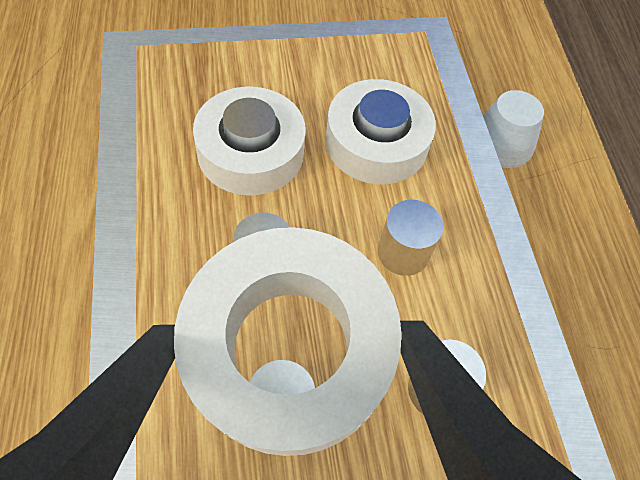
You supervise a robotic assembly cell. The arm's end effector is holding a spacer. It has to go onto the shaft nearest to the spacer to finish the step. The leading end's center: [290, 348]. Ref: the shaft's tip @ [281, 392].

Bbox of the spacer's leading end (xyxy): [189, 254, 391, 455]
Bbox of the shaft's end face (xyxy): [247, 360, 315, 427]
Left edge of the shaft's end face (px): [247, 392]
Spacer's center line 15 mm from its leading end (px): [288, 334]
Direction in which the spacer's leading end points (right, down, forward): [-0.01, 0.39, 0.92]
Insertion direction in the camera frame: [-0.07, 0.49, 0.87]
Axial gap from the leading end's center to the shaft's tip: 6.58 cm
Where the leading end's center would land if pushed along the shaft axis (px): [285, 408]
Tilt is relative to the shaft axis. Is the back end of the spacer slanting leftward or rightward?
It slants leftward.
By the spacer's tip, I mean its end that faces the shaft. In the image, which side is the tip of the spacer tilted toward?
Right
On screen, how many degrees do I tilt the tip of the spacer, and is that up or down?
6°, down
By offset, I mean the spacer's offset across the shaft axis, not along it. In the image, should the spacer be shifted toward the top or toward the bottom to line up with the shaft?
Toward the top
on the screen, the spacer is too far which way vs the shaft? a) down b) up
a
